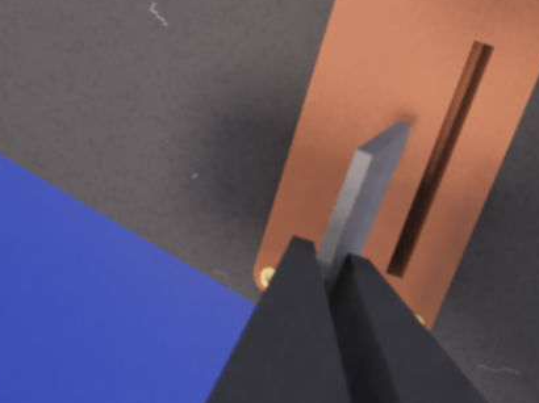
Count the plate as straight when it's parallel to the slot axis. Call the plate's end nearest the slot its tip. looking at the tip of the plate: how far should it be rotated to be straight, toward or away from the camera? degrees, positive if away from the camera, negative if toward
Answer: -4°
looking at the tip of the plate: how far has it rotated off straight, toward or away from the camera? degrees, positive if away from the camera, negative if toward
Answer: +4°
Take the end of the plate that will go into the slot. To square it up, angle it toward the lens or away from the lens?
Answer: Toward the lens
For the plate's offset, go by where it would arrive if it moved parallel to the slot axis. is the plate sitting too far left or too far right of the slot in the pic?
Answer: too far left
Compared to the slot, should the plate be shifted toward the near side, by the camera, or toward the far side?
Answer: Toward the near side, 13.4 mm.
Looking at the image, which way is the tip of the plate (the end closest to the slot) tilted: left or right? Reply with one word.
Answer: right
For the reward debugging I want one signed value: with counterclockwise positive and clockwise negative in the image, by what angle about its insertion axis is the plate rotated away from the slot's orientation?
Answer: -2°
